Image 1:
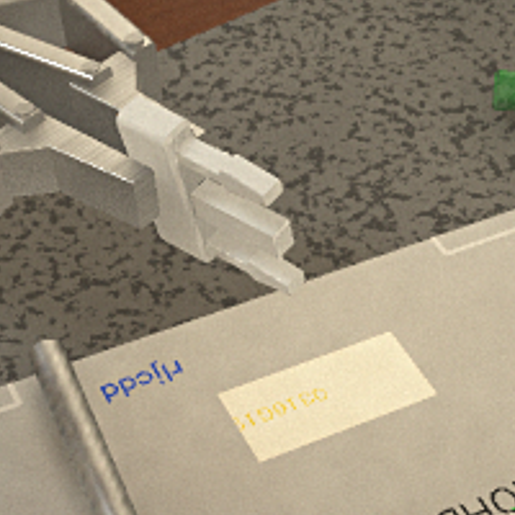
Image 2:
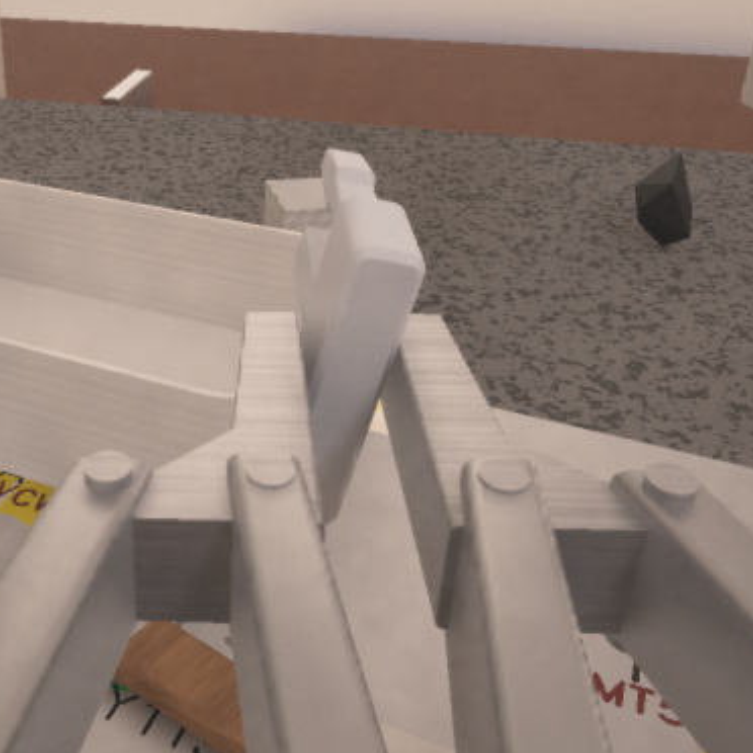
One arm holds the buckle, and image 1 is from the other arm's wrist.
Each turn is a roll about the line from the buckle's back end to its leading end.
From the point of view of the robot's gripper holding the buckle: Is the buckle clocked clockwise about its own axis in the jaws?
Yes
